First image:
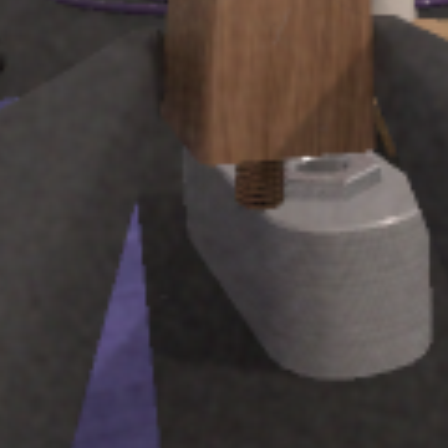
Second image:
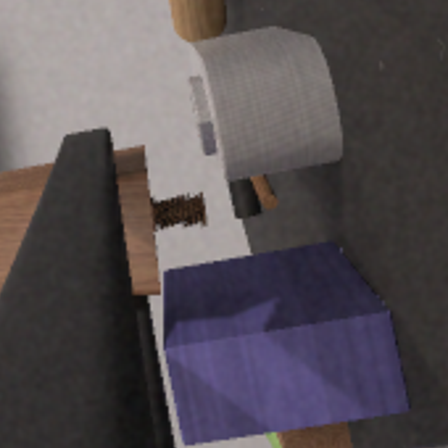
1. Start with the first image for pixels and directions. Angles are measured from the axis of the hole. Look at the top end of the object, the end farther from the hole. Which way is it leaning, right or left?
Right
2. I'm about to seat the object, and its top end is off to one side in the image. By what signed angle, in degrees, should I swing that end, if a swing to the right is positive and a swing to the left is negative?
-5°
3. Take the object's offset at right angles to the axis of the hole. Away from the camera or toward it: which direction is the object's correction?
Away from the camera.
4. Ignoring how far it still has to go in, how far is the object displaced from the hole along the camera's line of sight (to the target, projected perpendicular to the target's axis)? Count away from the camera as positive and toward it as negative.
-22.8 mm
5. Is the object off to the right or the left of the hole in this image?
The left
